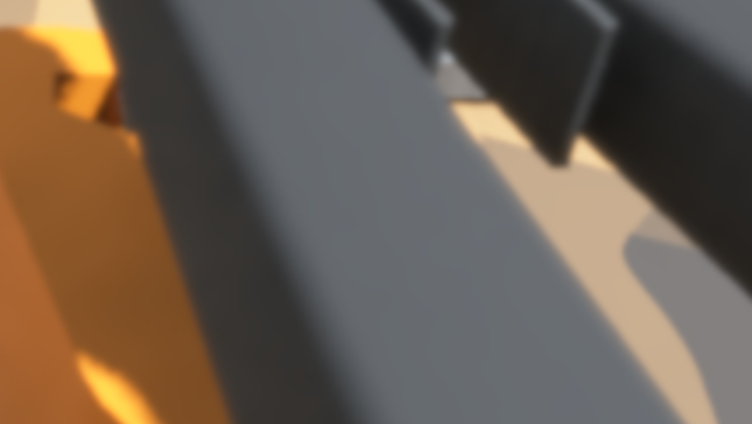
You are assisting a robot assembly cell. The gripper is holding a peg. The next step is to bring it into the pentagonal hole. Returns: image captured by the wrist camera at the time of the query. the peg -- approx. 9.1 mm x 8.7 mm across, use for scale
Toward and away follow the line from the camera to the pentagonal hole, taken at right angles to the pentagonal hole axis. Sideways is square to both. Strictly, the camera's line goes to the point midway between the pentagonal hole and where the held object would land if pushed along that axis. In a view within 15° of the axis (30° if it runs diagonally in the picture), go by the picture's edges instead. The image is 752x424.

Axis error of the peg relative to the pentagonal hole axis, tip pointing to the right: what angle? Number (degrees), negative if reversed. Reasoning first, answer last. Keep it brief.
Tip at (168, 121)
10 mm back along its center line: (183, 23)
If it were straight, that would be at (184, 23)
The difference has a component of 2.0 px to the left
At about 12.96 px/mm, that's 2.0 / 12.96 = 0.2 mm
Its top leans asin(0.2 / 10) = 1° that way, so its tip points to the right
Answer: 1
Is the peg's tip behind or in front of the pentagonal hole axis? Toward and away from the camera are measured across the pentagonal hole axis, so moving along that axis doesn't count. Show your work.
Tip at (168, 121), pentagonal hole at (97, 97)
Gap along the axis ≈ 7.7 mm
Pushed straight in, it lands at (156, 193)
Its miss has a component of 76.5 px toward the viewer
Scale that way ≈ 6.14 px/mm
Offset = 76.5 / 6.14 = 12.5 mm
Answer: in front
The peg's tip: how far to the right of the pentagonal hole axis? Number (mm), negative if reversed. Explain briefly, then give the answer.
Tip at (168, 121), pentagonal hole at (97, 97)
Gap along the axis ≈ 7.7 mm
Pushed straight in, it lands at (156, 193)
Its miss has a component of 73.5 px to the right
Scale that way ≈ 11.79 px/mm
Offset = 73.5 / 11.79 = 6.2 mm
Answer: 6.2
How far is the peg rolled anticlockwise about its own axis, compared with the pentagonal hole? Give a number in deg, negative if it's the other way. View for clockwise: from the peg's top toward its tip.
1
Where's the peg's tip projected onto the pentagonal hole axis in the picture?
(107, 30)
